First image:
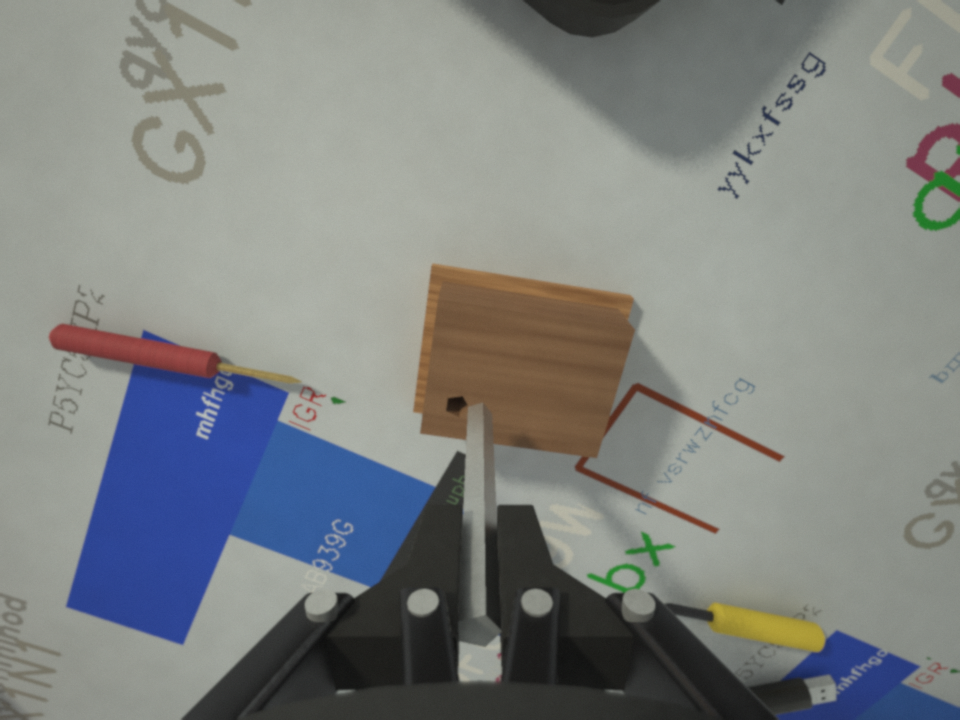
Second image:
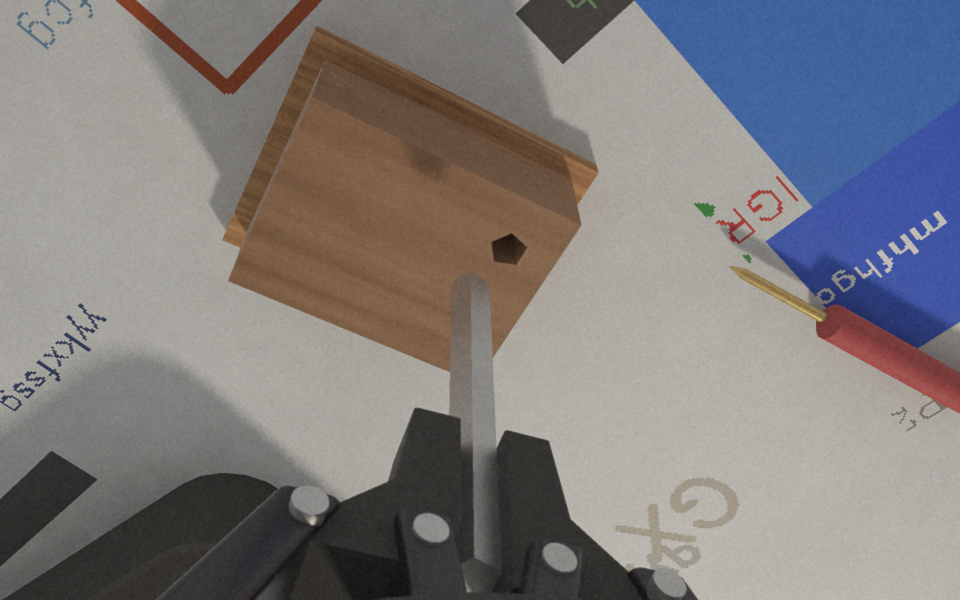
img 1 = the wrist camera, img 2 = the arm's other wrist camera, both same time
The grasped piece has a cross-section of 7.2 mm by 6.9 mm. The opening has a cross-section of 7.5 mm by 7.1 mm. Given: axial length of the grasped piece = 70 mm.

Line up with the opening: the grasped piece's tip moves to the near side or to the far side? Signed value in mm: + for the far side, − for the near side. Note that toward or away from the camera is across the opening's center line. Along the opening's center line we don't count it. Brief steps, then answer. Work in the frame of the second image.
The second image: tip at x=470, y=287, opening at x=508, y=249
The first image: tip at x=478, y=413, opening at x=457, y=406
Let g be the gap along the axis, d the offset away from the second image's camera, and s the offset to the right in the second image
s ≈ -7.7 mm
In the second image it looks 6.6 mm out along the axis: 0.5 g + 0.86 d + 0.03 s = 6.6
In the first image it looks 1.7 mm out along the axis: 0.48 g - 0.79 d + 0.4 s = 1.7
Solving: g = 11.8 mm, d = 1.1 mm
So: -1.1

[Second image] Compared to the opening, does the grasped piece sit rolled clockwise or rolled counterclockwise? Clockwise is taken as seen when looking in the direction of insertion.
Counterclockwise

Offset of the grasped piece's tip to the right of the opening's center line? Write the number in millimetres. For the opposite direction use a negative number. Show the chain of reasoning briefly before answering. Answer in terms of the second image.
Tip at x=470, y=287, opening at x=508, y=249
Gap along the axis ≈ 11.7 mm
Pushed straight in, it lands at x=469, y=256
Its miss has a component of 38.3 px left
Scale that way ≈ 4.98 px/mm
Offset = 38.3 / 4.98 = 7.7 mm
So: -7.7

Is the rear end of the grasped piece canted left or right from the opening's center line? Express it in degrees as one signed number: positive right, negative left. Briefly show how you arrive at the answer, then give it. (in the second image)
Tip at x=470, y=287
50 mm back along its center line: x=472, y=469
If it were straight, that would be at x=472, y=469
The difference has a component of 0.0 px left
At about 6.77 px/mm, that's 0.0 / 6.77 = 0.0 mm
Its rear end leans asin(0.0 / 50) = 0° that way
So: 0
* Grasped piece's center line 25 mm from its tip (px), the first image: x=478, y=465
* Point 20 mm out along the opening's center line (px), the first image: x=454, y=441
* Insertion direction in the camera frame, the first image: [0.00, -0.39, 0.92]
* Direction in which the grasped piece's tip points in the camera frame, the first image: [0.00, -0.39, 0.92]
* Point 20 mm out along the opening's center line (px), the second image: x=512, y=305
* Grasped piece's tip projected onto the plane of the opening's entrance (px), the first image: x=479, y=394
